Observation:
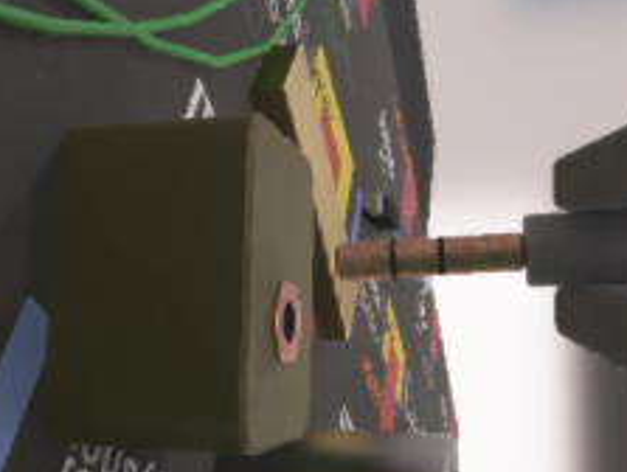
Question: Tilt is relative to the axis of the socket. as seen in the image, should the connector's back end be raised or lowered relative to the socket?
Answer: it should be lowered.
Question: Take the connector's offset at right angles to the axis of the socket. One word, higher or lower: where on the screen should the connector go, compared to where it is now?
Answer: lower
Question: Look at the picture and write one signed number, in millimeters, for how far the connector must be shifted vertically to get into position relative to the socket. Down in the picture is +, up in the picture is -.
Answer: +9.7 mm
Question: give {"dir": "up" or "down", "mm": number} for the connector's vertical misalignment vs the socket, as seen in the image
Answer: {"dir": "up", "mm": 9.7}
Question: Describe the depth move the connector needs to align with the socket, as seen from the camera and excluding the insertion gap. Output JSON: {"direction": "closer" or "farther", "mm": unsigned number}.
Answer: {"direction": "closer", "mm": 2.6}
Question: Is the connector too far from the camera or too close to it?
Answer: Too far from the camera, by 2.6 mm.
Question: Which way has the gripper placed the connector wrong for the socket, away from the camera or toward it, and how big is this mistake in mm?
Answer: Away from the camera, 2.6 mm.
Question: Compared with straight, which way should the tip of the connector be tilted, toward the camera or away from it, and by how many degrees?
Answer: Away from the camera, 5°
